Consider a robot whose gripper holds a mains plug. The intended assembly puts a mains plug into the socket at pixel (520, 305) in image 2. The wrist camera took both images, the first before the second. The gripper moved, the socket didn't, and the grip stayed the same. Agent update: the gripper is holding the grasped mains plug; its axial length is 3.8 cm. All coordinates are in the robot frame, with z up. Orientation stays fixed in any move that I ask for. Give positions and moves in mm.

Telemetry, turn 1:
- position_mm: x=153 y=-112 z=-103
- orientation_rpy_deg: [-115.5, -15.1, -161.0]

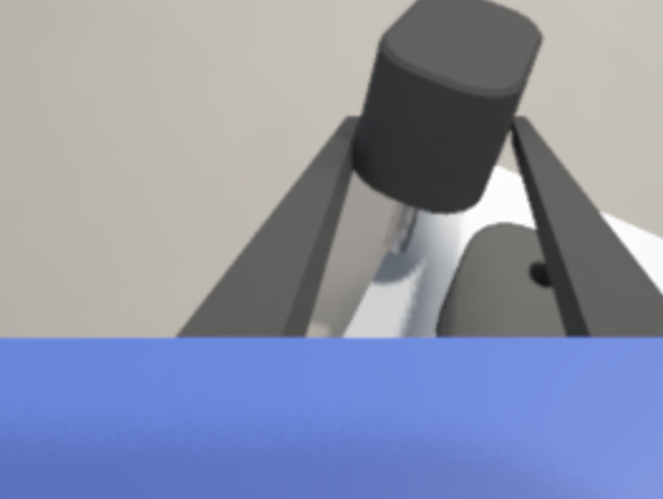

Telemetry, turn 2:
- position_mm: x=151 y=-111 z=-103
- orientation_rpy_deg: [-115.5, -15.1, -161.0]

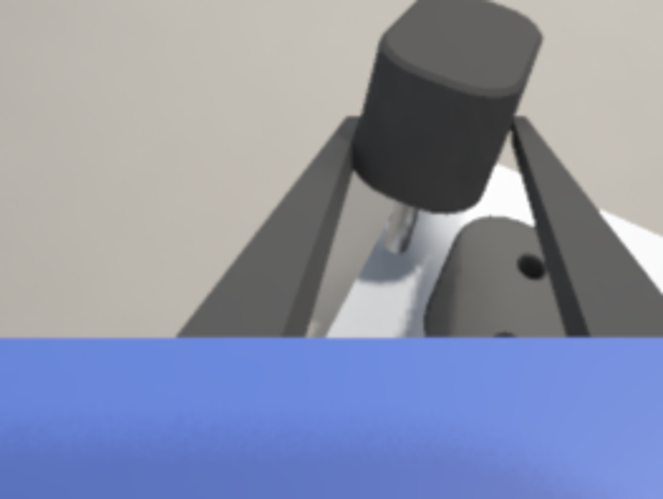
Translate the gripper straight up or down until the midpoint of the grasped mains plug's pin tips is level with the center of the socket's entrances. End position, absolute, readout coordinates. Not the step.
x=151 y=-111 z=-108

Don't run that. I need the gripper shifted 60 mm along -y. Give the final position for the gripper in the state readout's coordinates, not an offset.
x=151 y=-171 z=-103
